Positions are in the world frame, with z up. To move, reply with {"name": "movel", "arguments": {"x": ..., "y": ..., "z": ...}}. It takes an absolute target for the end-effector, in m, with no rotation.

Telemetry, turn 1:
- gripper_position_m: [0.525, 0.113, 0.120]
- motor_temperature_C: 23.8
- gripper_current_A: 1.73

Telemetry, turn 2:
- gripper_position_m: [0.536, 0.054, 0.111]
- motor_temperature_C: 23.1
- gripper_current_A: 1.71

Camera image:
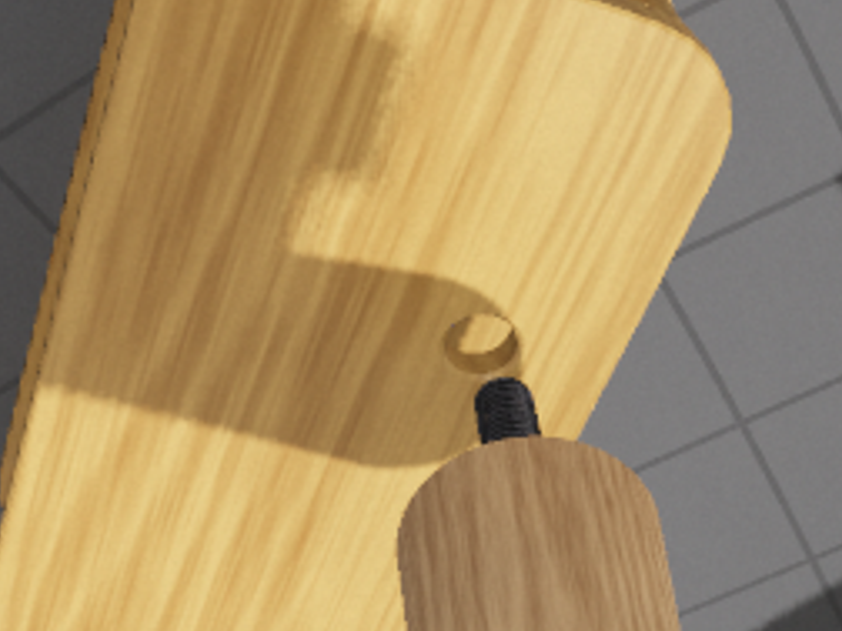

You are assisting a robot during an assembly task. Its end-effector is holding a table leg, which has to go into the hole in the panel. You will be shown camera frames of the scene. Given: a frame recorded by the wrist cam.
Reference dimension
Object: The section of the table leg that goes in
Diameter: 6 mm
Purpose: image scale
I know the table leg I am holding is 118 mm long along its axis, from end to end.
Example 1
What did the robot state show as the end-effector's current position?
[0.536, 0.054, 0.111]
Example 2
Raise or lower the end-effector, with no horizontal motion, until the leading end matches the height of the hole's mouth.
{"name": "movel", "arguments": {"x": 0.536, "y": 0.054, "z": 0.111}}
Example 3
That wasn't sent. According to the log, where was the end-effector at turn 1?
[0.525, 0.113, 0.120]
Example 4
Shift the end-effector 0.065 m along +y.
{"name": "movel", "arguments": {"x": 0.536, "y": 0.119, "z": 0.111}}
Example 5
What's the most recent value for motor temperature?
23.1 C
